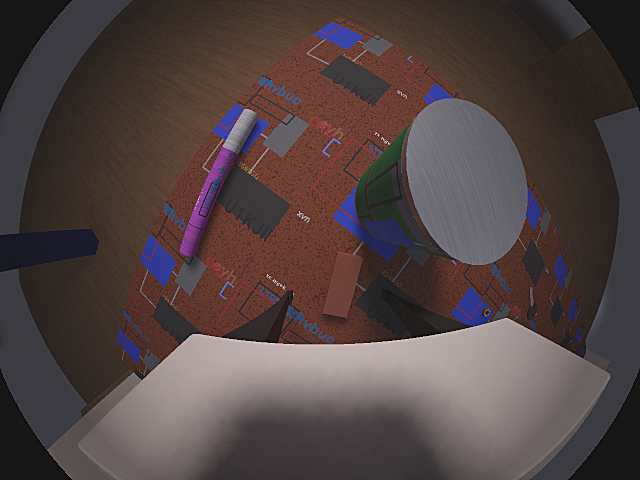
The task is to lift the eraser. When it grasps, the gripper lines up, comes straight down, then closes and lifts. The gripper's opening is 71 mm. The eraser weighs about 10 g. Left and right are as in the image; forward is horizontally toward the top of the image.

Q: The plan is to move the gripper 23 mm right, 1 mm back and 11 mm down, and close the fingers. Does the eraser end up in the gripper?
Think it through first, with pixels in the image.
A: Open fingertips: (322, 291) and (402, 288)
Their height above the table: 7 mm
Way in: clear.
The fingers overlap it by 4 mm from their tips.
Width at the pads: 21 mm
Once gripped, the pads press on it about 5° from head-on.
Weight: about 10 g
Center of mass: (341, 284), 5 mm horizontally from the middle of where it's gripped
The pads can hold that.
Answer: Yes.

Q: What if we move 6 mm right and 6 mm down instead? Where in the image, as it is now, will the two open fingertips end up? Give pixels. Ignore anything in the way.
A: (300, 292) and (385, 291)

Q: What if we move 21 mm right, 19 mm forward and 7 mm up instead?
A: (319, 273) and (409, 271)

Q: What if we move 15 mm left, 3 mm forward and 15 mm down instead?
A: (277, 285) and (360, 285)

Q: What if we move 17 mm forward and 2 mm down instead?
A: (292, 273) and (381, 273)

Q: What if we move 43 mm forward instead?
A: (291, 239) and (383, 239)

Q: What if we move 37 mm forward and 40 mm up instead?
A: (283, 254) and (403, 254)

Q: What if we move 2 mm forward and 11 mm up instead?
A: (291, 296) and (385, 295)
